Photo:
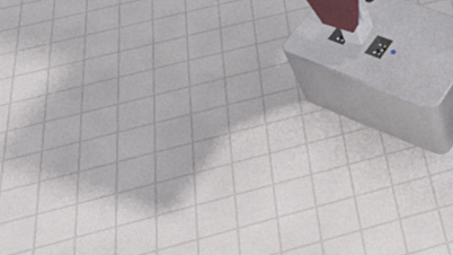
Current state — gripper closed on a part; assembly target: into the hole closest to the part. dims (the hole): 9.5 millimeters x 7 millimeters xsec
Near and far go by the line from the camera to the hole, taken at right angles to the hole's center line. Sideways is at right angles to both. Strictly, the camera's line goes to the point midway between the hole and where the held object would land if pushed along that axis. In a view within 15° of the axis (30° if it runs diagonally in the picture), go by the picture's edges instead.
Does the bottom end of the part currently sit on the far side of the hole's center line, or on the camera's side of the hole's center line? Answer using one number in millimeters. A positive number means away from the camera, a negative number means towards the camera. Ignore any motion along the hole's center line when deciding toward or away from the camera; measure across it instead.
-1.8
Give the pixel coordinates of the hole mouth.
(378, 46)
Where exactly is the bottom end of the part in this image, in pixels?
(359, 34)
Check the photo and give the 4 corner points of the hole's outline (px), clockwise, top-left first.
(377, 34), (393, 40), (380, 59), (364, 53)
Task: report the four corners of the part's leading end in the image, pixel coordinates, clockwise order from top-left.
(356, 22), (373, 27), (361, 45), (345, 41)
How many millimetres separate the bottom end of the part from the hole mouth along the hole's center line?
11.5 mm
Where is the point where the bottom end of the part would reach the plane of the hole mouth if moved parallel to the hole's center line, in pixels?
(365, 54)
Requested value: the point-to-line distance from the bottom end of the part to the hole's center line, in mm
5.6
